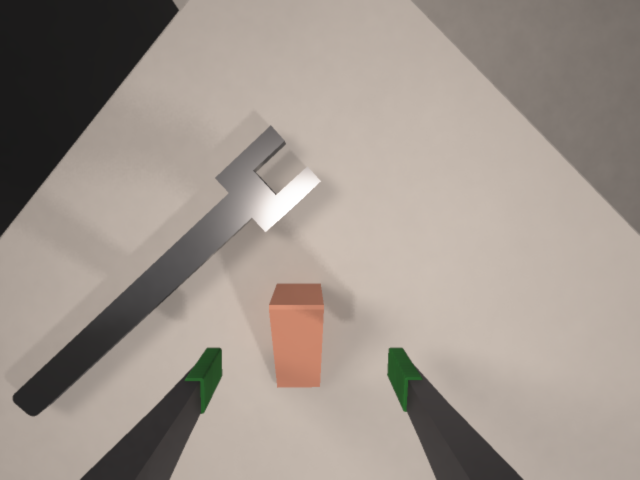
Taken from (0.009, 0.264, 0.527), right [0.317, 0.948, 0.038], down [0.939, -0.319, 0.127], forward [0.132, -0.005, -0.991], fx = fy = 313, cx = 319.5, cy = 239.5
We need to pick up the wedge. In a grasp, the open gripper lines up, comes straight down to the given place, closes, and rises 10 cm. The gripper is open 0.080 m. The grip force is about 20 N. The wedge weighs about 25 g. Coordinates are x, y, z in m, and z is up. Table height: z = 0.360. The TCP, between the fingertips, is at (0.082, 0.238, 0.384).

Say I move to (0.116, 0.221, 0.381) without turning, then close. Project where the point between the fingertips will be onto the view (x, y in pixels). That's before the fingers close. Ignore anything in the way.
(296, 427)

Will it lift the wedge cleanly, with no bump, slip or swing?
No
